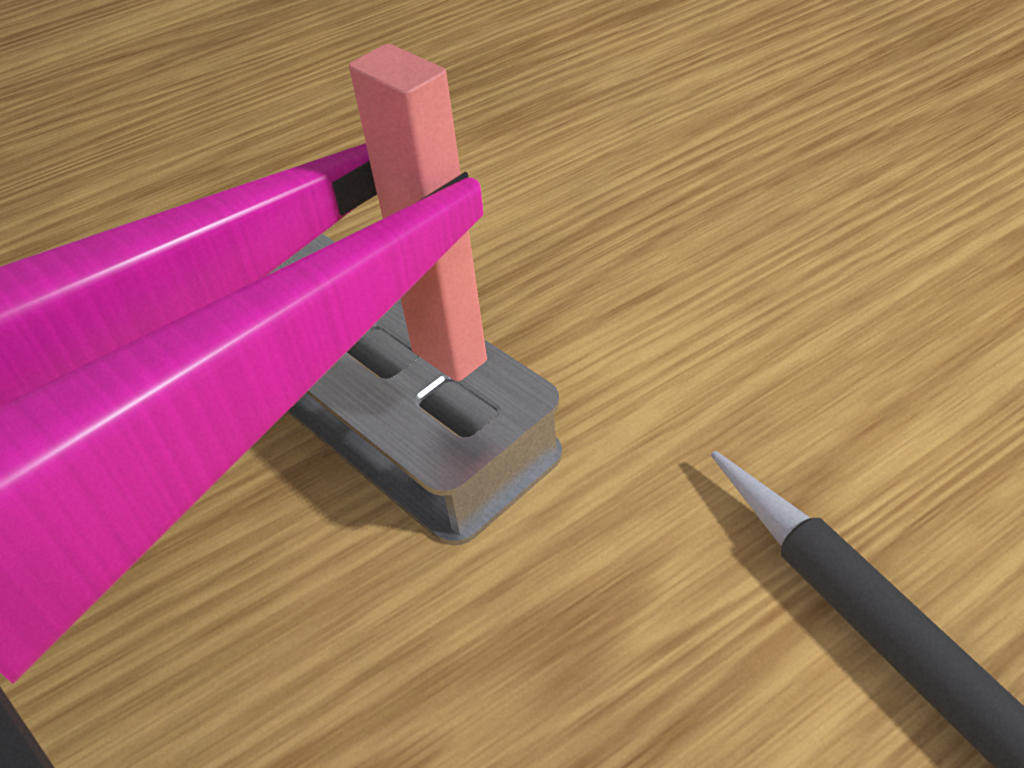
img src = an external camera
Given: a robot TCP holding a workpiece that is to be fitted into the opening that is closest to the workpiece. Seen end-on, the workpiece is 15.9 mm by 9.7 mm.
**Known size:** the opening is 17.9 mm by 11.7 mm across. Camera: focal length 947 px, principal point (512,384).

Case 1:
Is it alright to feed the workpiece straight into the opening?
Yes. It's lined up and straight, so push it straight in.

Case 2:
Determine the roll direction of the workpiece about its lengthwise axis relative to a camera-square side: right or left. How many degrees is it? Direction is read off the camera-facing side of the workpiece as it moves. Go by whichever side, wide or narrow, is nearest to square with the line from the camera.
right, 35°

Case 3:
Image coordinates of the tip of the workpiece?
(449,354)

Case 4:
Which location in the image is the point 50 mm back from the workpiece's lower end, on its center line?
(414,163)

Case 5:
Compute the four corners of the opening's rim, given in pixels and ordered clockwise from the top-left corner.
(413,400), (449,373), (501,409), (465,439)

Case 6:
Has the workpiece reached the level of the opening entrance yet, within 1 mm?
no

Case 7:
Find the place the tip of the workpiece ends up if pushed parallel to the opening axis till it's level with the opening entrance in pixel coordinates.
(457,403)

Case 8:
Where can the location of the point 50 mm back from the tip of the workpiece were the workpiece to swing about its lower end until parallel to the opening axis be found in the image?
(415,163)
